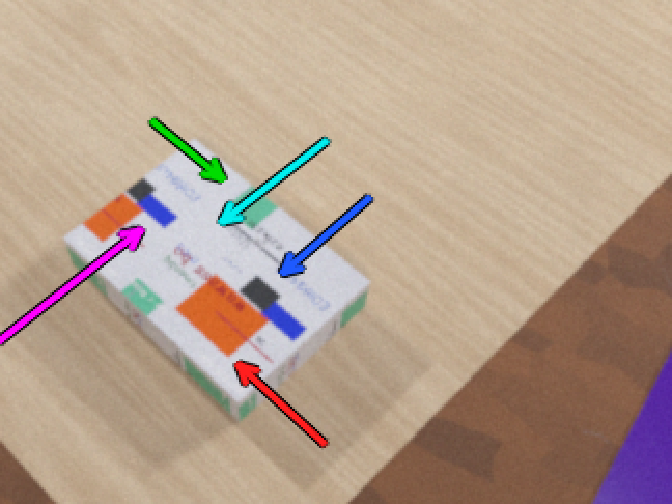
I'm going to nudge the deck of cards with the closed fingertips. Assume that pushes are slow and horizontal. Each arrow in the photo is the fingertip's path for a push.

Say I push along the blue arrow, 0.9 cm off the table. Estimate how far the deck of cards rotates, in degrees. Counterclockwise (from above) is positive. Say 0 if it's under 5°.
-25
